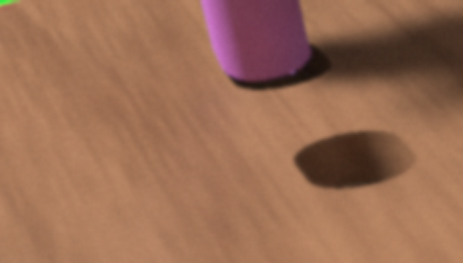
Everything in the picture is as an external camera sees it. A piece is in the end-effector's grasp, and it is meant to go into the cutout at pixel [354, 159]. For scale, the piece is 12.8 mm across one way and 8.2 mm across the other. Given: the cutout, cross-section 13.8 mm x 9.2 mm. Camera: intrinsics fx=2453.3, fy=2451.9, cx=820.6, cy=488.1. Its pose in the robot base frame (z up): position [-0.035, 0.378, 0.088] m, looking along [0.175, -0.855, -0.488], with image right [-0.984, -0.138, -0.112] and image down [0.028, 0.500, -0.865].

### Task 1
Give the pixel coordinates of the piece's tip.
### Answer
(262, 51)
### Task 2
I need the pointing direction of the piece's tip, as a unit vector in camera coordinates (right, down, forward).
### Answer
[0.07, 0.78, 0.62]
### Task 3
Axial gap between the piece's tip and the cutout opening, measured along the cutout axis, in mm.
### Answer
1.1 mm
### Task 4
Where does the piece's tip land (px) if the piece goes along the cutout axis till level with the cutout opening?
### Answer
(264, 62)
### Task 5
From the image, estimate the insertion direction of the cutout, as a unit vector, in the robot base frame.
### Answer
[0.00, 0.00, -1.00]
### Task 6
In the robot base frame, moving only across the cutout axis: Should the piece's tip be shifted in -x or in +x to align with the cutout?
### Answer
-x
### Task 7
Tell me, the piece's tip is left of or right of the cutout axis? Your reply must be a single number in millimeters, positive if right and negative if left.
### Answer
-5.7
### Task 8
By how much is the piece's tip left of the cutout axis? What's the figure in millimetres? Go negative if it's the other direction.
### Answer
5.7
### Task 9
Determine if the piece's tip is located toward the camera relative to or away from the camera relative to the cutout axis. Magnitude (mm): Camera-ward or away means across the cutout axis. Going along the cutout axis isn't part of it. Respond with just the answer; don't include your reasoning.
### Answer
30.3 mm away
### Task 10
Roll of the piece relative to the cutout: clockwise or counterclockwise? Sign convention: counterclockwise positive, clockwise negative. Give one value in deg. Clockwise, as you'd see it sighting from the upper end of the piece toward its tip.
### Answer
-3
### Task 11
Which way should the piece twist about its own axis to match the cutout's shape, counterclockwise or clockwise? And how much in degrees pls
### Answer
3° counterclockwise
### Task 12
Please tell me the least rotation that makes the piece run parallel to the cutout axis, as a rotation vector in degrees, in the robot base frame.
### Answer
[9, 4, 0]
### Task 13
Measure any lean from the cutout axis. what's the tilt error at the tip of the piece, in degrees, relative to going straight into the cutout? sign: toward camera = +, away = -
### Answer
-10°
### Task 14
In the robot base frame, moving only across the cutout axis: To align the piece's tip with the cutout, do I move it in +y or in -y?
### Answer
+y
